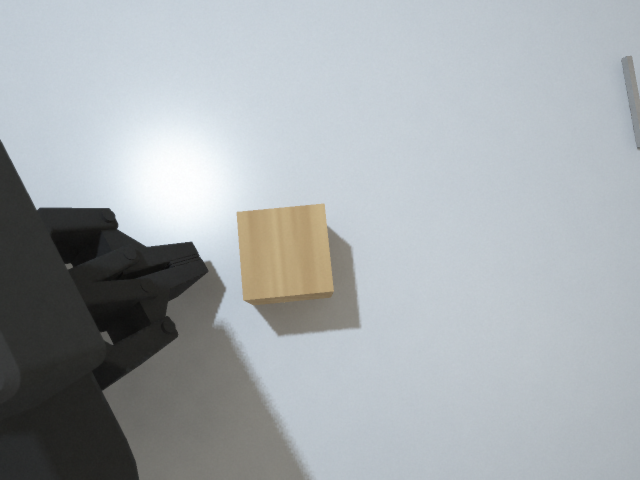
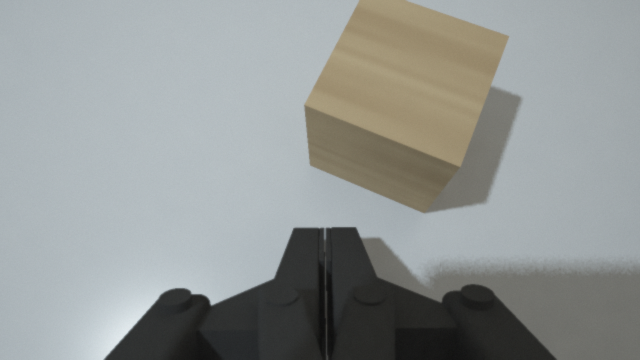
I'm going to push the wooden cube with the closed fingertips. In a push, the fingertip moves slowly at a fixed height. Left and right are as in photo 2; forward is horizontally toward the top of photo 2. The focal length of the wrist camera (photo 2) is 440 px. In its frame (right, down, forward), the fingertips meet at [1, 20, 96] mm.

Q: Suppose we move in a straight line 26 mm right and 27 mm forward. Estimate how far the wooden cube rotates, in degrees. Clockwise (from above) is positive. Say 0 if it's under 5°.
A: -38

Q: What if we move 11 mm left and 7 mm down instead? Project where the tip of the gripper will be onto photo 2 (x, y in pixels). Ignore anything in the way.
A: [277, 278]
